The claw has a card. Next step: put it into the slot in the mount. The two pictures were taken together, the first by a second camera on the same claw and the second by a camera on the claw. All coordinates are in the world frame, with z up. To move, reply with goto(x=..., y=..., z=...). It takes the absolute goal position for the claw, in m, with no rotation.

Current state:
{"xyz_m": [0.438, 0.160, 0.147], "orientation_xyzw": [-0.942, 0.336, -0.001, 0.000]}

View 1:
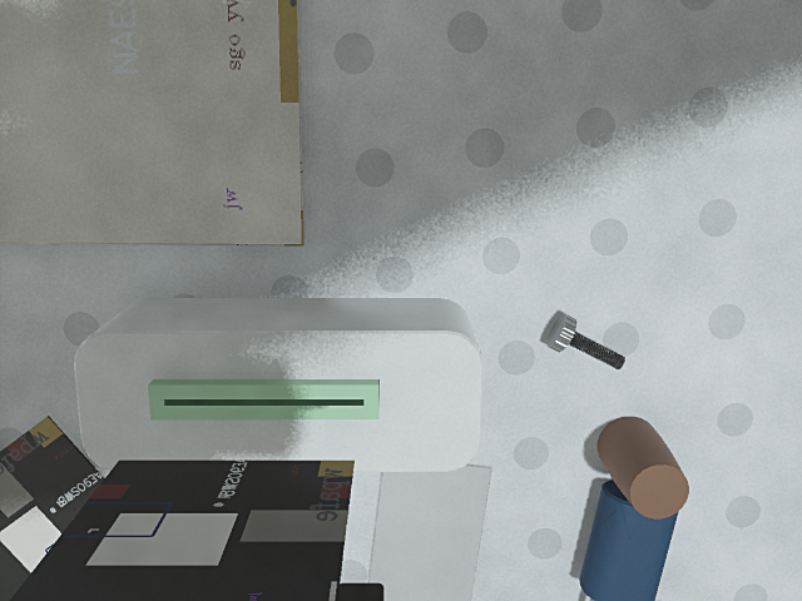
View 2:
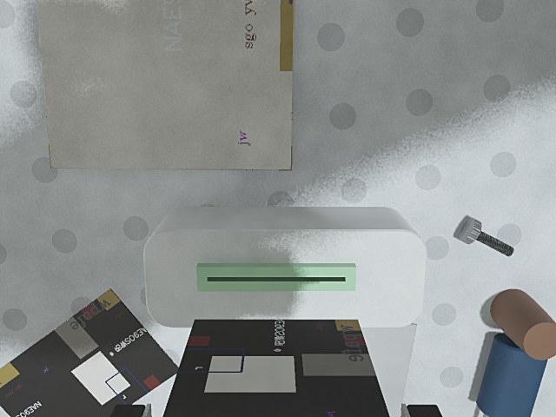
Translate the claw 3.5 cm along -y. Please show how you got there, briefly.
Now at [0.438, 0.160, 0.147]
Move by [0.000, -0.035, 0.000]
x: 0.438 + 0.000 = 0.438
y: 0.160 - 0.035 = 0.125
z: 0.147 + 0.000 = 0.147
Answer: goto(x=0.438, y=0.125, z=0.147)
